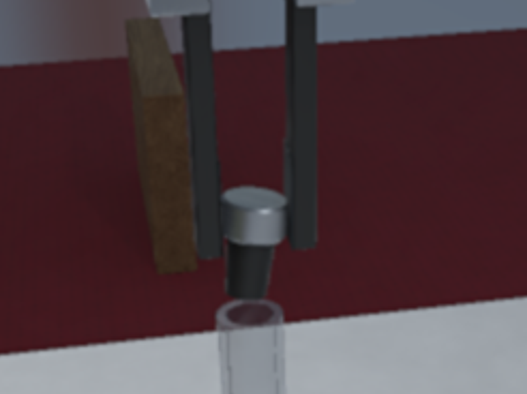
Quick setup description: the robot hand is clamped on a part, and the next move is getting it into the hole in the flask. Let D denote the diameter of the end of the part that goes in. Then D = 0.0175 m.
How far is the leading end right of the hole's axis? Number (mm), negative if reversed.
-1.1
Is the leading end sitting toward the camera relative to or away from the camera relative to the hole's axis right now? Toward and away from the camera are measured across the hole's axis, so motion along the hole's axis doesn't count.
away
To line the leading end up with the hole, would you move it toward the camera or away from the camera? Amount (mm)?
toward, 3.1 mm
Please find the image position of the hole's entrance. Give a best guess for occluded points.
(249, 313)
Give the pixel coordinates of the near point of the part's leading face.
(246, 301)
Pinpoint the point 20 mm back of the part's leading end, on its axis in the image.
(250, 242)
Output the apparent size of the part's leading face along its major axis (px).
41 px
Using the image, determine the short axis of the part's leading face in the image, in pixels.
17 px
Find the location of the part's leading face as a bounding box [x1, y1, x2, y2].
[225, 283, 266, 301]
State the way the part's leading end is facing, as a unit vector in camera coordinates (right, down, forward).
[-0.12, 0.91, 0.40]
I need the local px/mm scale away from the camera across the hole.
1.2
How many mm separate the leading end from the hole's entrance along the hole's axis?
7.5 mm
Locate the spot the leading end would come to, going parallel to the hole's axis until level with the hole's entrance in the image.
(246, 310)
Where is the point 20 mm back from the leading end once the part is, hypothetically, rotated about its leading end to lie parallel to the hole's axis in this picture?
(243, 243)
